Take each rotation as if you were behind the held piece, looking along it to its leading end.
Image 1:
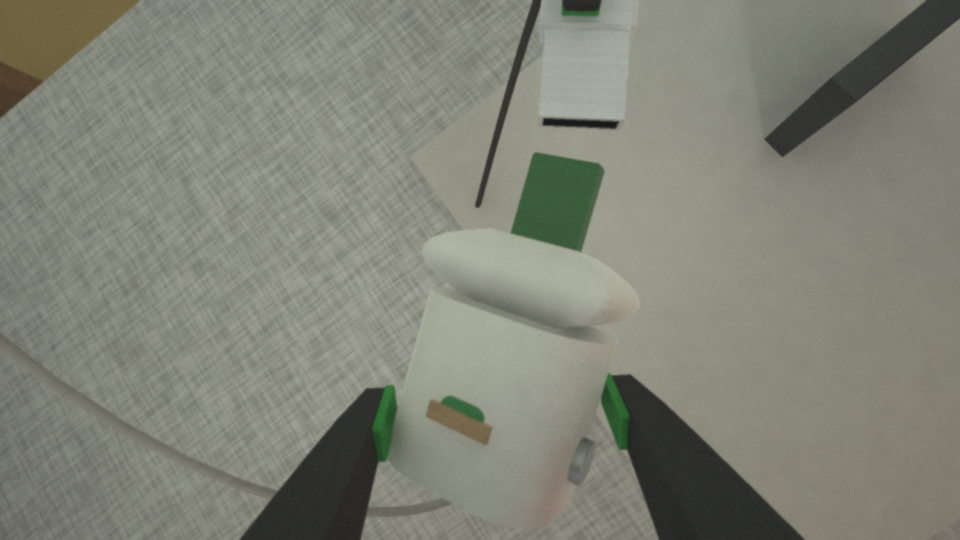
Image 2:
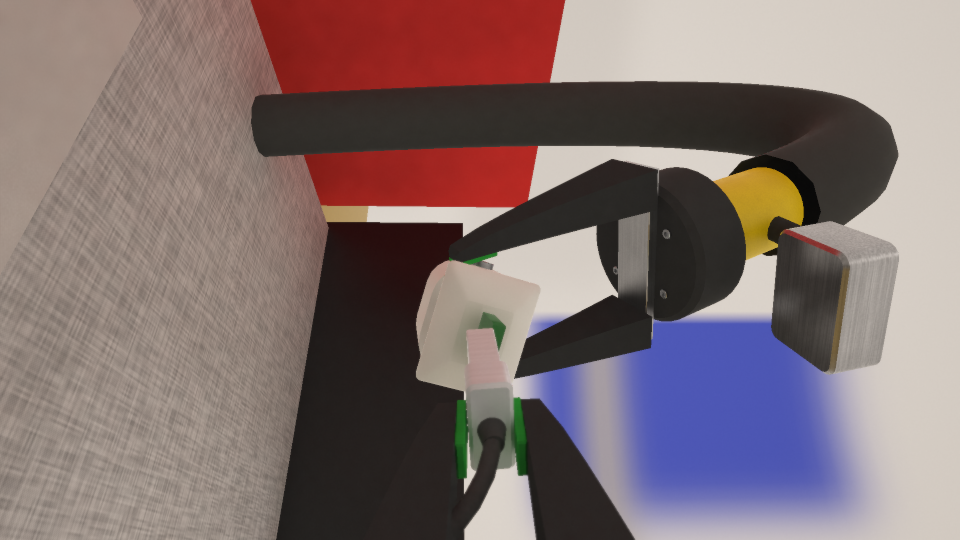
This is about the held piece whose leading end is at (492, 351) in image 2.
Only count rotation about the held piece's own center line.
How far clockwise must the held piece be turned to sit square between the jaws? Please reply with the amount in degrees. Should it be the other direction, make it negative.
27
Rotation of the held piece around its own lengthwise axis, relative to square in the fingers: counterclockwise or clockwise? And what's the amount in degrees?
27° counterclockwise
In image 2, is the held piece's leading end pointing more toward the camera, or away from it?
toward
